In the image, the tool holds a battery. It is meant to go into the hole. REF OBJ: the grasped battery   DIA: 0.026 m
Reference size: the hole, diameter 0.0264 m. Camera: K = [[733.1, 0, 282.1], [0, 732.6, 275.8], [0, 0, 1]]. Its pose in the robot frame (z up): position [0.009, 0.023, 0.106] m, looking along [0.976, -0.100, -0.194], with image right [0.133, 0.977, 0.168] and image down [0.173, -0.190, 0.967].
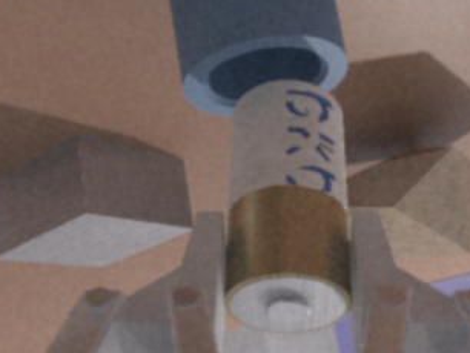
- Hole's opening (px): (265, 80)
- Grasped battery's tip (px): (287, 119)
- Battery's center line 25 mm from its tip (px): (287, 205)
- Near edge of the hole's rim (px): (260, 52)
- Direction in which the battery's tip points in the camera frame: [0.00, -0.86, 0.50]
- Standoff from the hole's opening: 7.4 mm
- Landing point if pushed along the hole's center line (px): (281, 90)
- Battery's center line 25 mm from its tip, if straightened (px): (305, 220)
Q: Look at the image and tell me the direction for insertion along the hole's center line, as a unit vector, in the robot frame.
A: [0.00, 0.00, -1.00]
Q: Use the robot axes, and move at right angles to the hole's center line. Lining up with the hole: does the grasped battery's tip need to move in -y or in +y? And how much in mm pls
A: -y, 2.8 mm
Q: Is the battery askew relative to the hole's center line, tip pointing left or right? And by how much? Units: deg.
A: Right, 8°
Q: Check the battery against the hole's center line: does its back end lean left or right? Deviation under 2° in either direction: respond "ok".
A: Left
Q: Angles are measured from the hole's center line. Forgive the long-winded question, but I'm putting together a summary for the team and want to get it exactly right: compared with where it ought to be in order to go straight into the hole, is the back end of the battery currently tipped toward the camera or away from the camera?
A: Toward
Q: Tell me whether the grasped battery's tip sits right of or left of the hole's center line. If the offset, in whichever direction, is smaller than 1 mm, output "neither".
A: Right
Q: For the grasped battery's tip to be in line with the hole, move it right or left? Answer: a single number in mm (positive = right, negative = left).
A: -3.2
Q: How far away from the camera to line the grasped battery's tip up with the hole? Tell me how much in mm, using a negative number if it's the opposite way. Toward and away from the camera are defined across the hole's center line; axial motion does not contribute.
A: -7.0
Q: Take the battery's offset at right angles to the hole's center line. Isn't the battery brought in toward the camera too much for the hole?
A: No
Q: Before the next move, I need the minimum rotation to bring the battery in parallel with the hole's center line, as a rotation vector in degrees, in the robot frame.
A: [-7, 20, 0]
